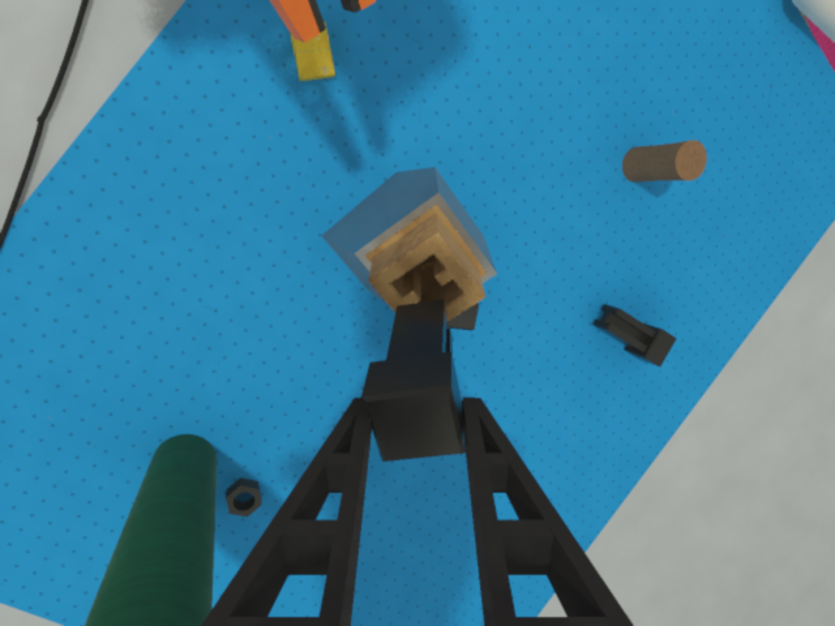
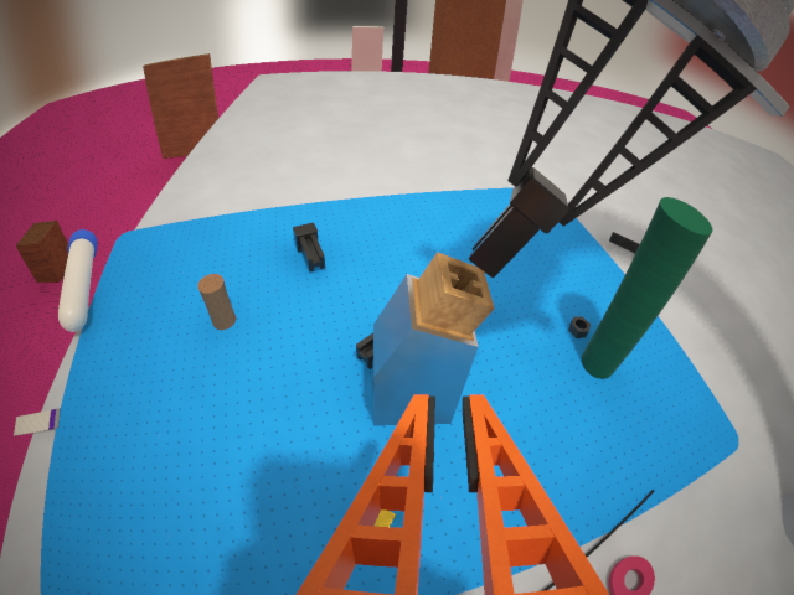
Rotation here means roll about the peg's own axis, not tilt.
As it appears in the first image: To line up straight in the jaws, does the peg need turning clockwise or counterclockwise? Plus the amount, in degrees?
Clockwise, 12°
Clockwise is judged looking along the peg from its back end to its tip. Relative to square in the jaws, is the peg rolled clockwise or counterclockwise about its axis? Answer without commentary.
Counterclockwise
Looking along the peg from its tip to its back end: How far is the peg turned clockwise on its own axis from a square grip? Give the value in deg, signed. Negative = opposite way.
12
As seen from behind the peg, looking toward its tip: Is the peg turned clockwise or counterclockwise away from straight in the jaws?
Counterclockwise
